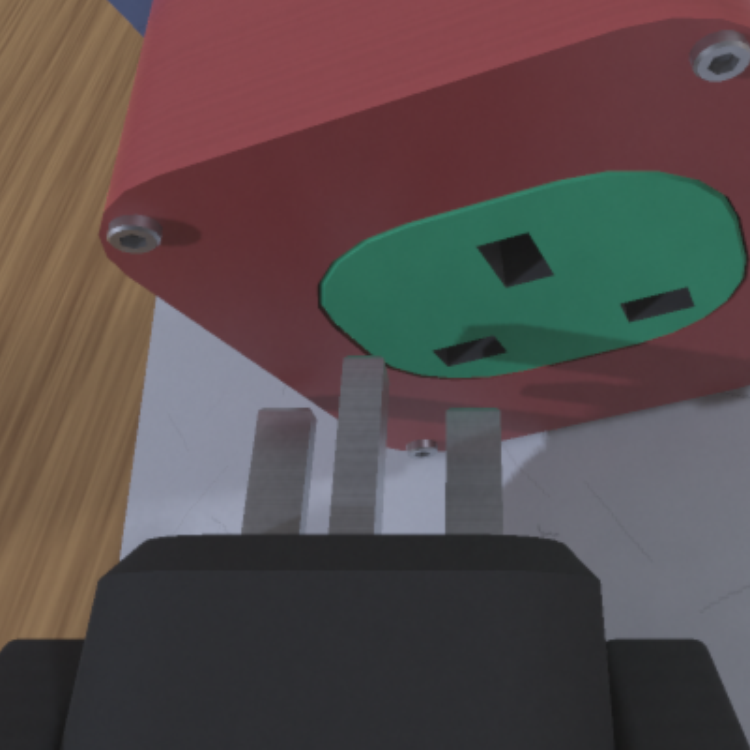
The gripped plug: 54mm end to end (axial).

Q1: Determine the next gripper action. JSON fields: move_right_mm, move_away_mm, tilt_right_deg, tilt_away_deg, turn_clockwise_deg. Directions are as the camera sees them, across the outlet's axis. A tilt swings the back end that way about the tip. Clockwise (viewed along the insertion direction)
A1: {"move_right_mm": 18.4, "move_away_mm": -10.7, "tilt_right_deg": 5, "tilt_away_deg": -6, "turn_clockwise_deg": -20}
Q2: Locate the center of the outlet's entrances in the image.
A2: [538, 293]
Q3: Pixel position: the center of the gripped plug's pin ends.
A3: [373, 387]
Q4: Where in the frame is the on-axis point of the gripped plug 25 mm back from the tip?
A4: [356, 666]
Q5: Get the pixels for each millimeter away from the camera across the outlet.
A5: 4.6
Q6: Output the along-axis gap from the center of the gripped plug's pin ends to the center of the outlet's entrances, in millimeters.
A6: 3.8 mm
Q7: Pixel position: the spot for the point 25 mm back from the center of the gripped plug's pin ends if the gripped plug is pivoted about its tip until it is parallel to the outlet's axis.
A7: [379, 662]
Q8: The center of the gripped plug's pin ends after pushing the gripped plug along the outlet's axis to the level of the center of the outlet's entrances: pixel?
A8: [373, 354]
